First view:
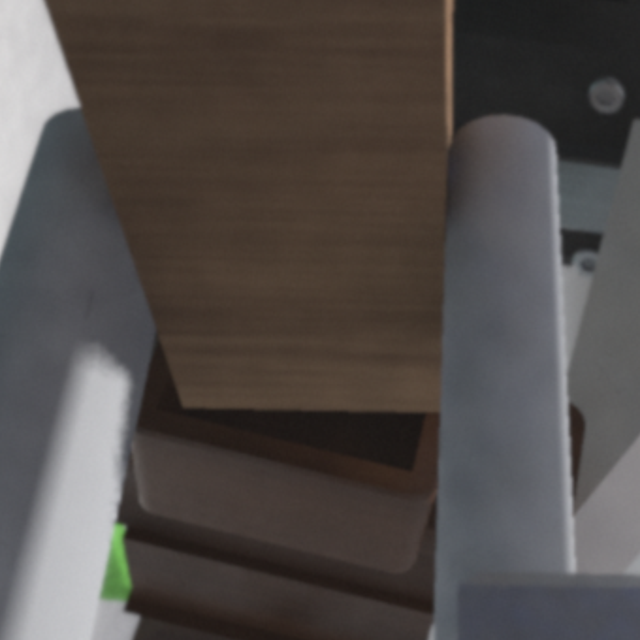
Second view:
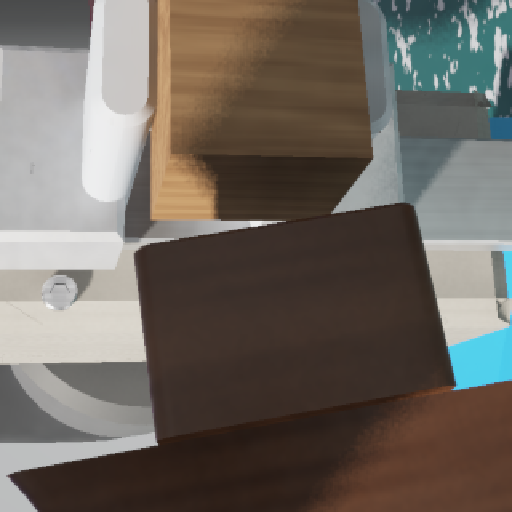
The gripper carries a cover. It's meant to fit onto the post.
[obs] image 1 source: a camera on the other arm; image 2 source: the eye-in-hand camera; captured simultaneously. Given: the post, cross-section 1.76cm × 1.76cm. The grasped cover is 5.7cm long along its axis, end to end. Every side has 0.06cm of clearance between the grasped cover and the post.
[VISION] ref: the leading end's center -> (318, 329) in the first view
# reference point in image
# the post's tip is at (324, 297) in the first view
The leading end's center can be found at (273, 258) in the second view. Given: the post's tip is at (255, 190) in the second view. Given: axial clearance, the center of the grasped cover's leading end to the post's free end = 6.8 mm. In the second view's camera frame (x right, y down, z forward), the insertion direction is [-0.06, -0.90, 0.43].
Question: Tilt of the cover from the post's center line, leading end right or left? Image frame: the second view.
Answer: Left
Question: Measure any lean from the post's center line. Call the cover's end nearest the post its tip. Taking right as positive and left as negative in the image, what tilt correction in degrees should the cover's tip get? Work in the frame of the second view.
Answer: 7°
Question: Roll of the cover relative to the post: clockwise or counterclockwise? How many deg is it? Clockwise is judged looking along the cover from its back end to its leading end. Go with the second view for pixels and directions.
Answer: 10° counterclockwise
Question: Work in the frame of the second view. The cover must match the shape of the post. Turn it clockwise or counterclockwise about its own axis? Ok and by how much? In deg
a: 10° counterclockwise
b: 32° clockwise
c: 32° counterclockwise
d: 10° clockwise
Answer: d
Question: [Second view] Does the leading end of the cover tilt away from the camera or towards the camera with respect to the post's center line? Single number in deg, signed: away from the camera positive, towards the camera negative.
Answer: -2
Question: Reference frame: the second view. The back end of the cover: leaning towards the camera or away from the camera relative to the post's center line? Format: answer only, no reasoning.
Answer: Away
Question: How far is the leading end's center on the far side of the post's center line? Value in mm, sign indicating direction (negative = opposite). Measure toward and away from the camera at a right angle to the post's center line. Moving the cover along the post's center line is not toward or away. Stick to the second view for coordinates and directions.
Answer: -1
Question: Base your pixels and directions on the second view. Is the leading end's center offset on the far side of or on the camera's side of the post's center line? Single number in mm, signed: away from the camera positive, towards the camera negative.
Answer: -1
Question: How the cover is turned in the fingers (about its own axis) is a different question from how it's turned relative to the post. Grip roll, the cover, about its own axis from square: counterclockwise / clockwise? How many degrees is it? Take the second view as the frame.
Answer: 2° clockwise
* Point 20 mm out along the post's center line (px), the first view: (342, 423)
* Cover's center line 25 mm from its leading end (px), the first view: (305, 467)
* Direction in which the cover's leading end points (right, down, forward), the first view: [0.13, -0.61, -0.78]
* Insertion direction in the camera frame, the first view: [0.01, -0.62, -0.79]
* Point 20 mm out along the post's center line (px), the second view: (265, 415)
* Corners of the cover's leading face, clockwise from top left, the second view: (130, 245), (417, 198), (383, 268), (155, 307)
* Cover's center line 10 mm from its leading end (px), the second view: (293, 372)
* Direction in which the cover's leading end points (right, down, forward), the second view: [-0.18, -0.90, 0.39]
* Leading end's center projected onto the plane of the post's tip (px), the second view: (269, 186)
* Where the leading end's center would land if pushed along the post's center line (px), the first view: (311, 281)
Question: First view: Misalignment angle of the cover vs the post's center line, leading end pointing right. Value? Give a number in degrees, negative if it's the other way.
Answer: 7
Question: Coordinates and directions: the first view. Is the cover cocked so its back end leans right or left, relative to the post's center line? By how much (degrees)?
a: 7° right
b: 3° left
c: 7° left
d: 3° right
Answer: c
